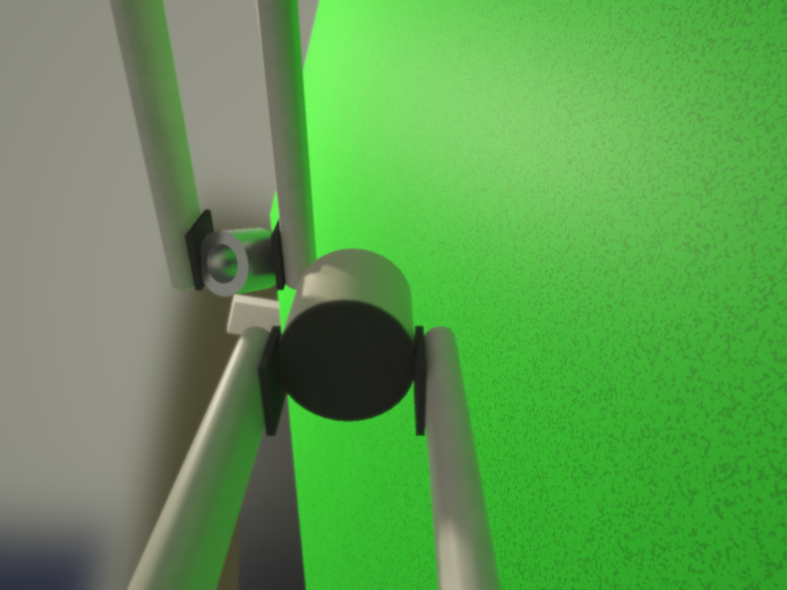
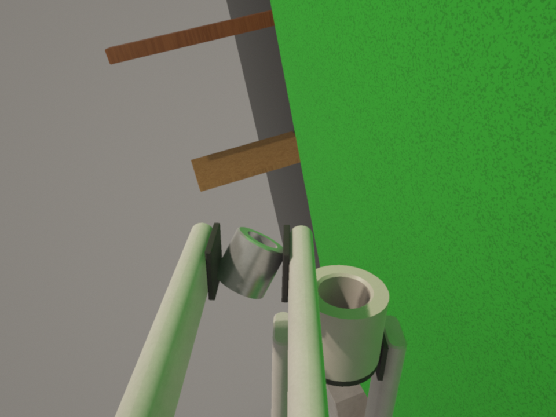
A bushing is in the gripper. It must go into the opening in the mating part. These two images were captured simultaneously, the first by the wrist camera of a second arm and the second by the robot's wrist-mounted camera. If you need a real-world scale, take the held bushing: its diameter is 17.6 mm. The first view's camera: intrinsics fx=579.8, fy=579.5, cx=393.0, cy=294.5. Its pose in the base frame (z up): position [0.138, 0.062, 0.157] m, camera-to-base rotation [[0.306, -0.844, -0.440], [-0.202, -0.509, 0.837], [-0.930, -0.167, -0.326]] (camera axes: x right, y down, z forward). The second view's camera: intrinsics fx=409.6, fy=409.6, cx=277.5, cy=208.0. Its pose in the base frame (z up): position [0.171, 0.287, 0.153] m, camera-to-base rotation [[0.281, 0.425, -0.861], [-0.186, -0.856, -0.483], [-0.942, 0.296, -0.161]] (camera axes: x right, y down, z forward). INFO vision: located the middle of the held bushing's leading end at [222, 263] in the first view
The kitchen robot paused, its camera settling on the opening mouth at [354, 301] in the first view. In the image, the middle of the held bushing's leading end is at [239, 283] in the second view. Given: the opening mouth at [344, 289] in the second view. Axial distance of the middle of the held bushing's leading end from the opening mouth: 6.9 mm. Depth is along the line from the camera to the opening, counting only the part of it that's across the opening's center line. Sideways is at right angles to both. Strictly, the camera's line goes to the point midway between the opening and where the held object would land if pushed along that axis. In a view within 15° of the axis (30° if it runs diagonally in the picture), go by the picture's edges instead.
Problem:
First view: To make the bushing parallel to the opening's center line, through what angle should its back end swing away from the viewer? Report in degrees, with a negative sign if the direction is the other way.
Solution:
-6
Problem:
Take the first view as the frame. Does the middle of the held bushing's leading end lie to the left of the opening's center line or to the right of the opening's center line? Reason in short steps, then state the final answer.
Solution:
Leading end at [222, 263], opening at [354, 301]
Gap along the axis ≈ 6.9 mm
Pushed straight in, it lands at [215, 275]
Its miss has a component of 139.8 px to the left
Scale that way ≈ 3.93 px/mm
Offset = 139.8 / 3.93 = 35.6 mm
Answer: Left
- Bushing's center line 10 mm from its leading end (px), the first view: [247, 260]
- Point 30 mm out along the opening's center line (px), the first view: [360, 255]
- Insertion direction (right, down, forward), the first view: [0.00, 0.46, -0.89]
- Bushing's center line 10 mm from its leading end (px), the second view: [253, 256]
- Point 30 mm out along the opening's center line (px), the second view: [352, 212]
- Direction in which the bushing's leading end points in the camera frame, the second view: [-0.46, 0.88, 0.12]
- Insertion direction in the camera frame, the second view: [-0.02, 0.90, 0.44]
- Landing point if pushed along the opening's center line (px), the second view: [240, 300]
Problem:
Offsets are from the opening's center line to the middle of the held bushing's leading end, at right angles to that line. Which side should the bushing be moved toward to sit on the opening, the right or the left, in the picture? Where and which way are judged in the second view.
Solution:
right
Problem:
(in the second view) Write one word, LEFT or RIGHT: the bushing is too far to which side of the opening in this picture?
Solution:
LEFT
